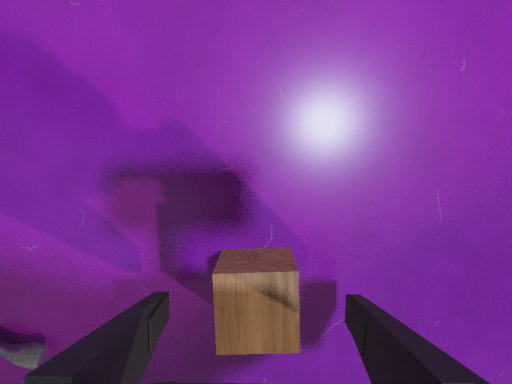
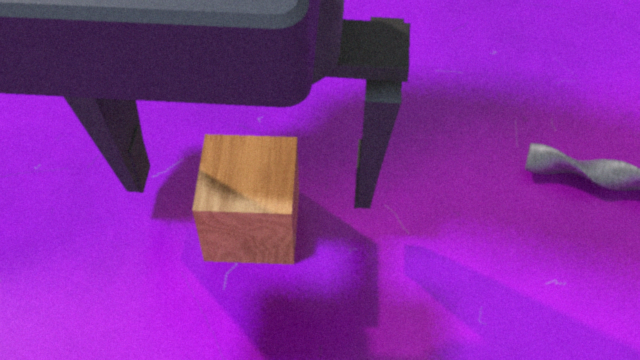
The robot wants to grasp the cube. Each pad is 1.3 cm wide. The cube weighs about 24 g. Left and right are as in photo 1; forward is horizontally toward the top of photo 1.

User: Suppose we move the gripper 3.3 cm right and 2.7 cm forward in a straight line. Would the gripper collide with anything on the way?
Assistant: Yes.
